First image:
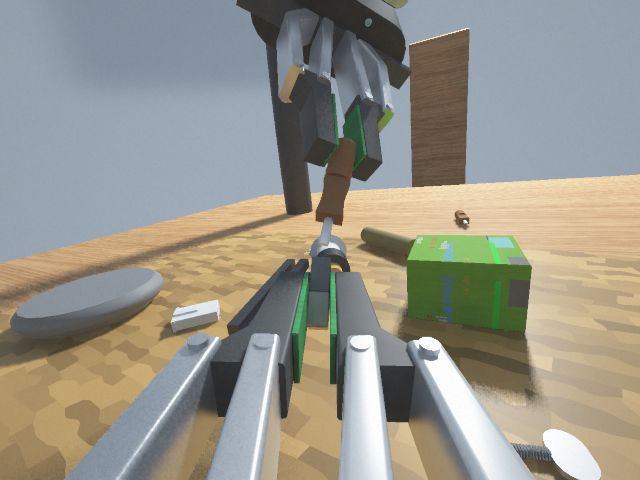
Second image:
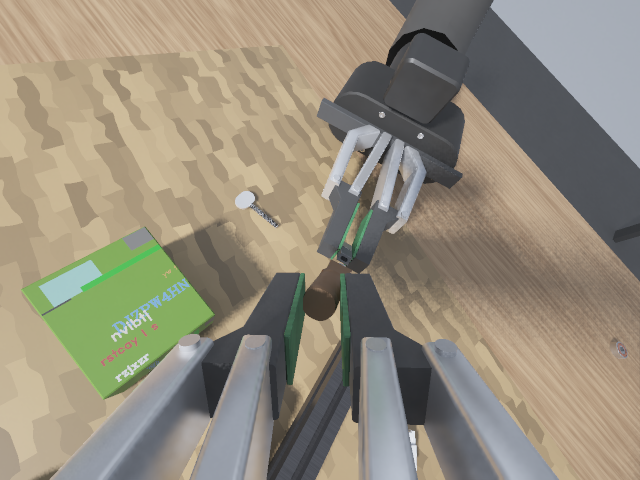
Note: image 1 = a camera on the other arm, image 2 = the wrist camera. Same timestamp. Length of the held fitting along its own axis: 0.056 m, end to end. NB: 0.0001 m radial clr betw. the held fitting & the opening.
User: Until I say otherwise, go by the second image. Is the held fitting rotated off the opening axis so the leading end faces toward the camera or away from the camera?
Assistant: away
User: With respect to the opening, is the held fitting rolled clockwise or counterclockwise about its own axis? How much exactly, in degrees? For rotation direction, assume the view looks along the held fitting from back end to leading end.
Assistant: Unclear from this view: somewhere between 6° clockwise and 28° counterclockwise. A closer look or another angle would help.
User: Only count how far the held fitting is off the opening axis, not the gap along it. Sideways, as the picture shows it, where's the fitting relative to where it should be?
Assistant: Too far left
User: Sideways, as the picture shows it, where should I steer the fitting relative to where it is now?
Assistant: Further right
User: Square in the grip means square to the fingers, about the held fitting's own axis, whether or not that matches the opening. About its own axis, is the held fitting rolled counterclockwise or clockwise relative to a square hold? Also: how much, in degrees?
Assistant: Unclear from this view: probably between 36° clockwise and 3° clockwise. A closer look or another angle would help.
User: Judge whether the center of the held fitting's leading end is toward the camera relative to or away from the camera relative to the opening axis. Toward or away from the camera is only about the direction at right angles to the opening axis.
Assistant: away
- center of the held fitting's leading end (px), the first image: (323, 244)
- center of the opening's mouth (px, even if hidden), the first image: (321, 259)
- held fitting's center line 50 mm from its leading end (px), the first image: (342, 156)
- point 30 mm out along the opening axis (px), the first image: (325, 198)
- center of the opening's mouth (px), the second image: (344, 259)
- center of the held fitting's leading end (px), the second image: (341, 265)
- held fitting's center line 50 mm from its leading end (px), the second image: (322, 298)
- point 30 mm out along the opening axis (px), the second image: (342, 278)
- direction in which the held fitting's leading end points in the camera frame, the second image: [0.22, -0.16, 0.96]
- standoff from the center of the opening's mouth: 7.6 mm
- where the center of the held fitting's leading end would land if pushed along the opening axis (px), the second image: (342, 261)
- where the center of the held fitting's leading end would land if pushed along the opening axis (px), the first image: (322, 261)
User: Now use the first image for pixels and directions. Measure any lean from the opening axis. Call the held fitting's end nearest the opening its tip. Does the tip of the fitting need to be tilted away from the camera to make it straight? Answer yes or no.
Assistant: no
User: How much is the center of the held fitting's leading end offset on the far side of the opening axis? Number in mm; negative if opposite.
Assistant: +1.7
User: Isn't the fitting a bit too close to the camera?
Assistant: No
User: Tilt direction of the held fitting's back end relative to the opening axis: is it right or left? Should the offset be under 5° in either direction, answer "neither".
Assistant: right
